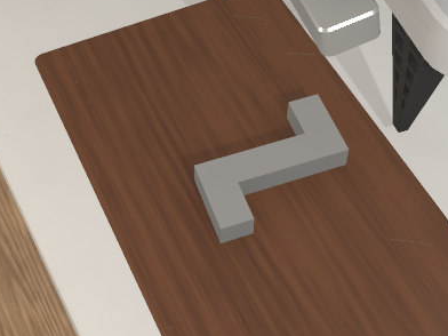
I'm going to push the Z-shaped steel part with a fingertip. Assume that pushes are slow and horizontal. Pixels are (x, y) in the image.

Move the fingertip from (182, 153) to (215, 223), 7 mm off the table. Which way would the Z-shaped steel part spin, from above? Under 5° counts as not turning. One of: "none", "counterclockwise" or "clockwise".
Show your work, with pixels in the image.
In the image, it goes mostly down.
The center of mass is at (271, 165).
The push's line passes left of the center of mass.
Pushing down, left of the center of mass, turns it counterclockwise.
Answer: counterclockwise
